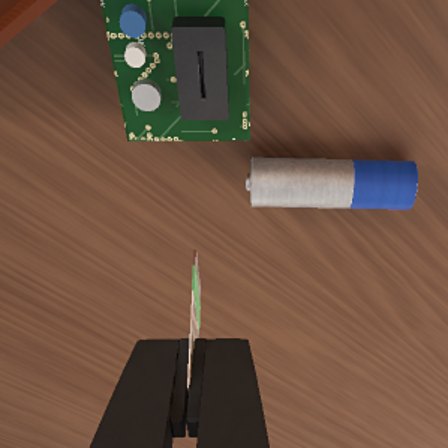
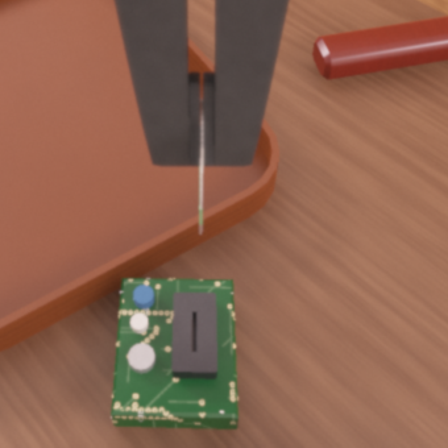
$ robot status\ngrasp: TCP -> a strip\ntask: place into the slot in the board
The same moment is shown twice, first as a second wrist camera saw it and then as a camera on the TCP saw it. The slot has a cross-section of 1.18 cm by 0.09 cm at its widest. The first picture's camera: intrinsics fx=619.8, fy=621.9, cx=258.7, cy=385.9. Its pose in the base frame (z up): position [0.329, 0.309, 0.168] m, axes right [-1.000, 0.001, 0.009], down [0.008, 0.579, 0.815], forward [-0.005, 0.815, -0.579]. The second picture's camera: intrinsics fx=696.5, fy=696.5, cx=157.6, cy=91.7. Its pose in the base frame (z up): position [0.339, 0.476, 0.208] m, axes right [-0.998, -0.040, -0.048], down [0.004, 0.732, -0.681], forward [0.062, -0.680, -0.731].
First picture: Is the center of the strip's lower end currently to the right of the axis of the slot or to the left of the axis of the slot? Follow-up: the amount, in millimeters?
Right, 2 mm

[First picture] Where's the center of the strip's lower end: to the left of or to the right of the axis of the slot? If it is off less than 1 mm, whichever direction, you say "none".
Right

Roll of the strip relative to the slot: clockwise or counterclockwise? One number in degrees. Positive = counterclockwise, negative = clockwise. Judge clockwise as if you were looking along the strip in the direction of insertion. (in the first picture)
0

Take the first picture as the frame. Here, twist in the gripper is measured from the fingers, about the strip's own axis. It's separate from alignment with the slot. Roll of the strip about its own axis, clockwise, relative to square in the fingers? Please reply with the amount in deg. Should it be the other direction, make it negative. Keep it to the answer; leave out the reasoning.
0

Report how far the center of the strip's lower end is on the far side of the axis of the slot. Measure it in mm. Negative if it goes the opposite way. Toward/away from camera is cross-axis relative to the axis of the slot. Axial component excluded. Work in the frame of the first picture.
+2

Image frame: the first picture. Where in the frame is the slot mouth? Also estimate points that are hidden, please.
(201, 76)

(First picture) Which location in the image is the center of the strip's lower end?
(197, 271)

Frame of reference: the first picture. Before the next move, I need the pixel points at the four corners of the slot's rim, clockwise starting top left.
(197, 52), (201, 52), (205, 99), (201, 99)

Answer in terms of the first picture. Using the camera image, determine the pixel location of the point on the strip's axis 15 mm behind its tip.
(194, 333)

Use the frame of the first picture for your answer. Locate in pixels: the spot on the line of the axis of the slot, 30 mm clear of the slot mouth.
(195, 148)

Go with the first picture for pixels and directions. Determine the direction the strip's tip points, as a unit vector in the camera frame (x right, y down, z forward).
[-0.02, -0.83, 0.55]

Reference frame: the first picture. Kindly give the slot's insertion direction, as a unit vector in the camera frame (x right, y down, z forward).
[-0.01, -0.82, 0.58]

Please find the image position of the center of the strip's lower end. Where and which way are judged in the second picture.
(200, 211)

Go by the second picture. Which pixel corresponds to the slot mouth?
(194, 330)

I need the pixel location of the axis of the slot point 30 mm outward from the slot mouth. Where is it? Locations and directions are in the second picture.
(193, 279)

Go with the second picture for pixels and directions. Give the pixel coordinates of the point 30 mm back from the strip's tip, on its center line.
(202, 123)

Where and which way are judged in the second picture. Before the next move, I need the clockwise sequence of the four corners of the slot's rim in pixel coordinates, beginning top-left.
(193, 311), (196, 311), (196, 351), (192, 350)

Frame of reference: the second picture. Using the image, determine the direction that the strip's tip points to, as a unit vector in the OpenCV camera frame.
[0.04, 0.65, 0.76]

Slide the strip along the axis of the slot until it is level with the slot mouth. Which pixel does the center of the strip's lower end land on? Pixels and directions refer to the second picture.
(201, 340)

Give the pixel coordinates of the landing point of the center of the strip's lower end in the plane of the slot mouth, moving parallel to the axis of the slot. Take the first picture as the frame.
(210, 87)
